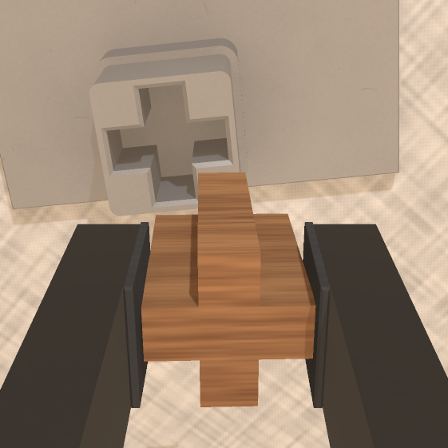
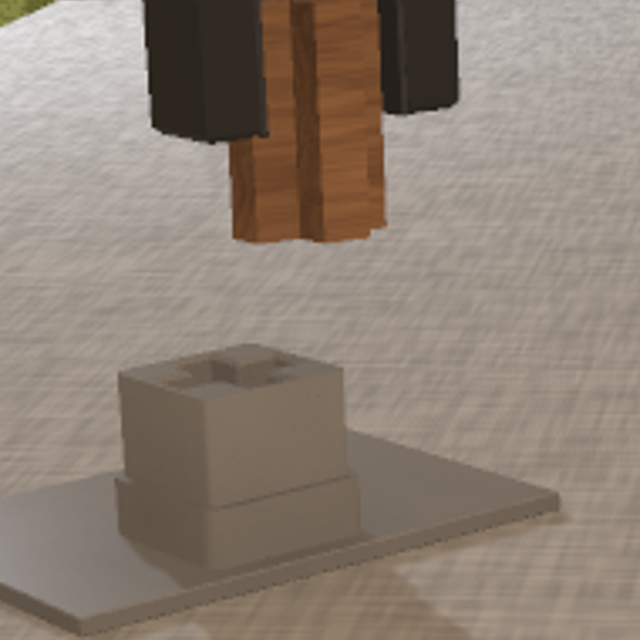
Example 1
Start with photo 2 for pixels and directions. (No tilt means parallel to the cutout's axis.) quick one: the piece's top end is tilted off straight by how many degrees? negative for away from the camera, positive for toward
-3°

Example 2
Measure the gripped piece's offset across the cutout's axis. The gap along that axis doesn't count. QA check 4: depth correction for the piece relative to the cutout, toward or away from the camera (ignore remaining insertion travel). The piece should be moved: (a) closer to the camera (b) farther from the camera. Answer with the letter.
b

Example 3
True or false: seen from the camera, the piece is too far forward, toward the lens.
True

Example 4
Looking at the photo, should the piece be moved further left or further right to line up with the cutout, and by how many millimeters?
Further left, 17 mm

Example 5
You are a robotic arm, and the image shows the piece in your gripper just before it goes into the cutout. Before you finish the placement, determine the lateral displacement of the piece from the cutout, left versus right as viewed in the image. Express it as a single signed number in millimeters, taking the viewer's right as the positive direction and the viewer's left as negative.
+17 mm
